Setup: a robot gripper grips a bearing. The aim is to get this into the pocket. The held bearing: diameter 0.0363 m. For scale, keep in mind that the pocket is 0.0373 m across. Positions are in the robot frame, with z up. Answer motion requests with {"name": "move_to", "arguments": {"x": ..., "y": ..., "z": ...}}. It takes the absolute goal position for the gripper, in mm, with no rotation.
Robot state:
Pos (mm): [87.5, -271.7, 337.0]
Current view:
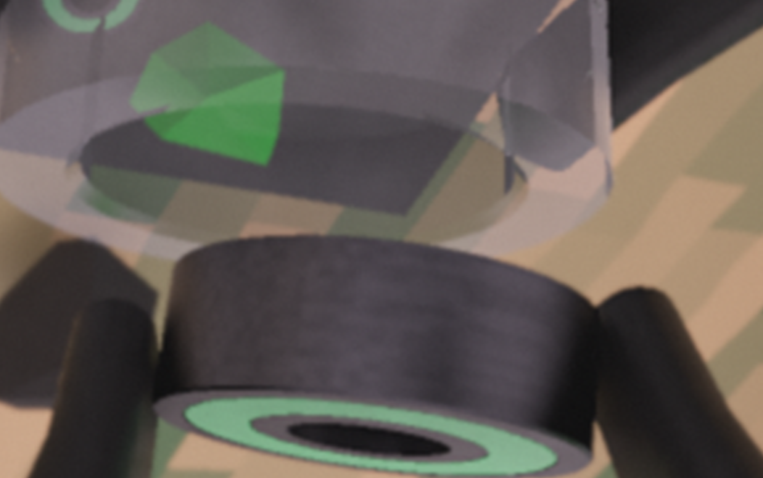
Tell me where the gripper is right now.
[87.5, -271.7, 337.0]
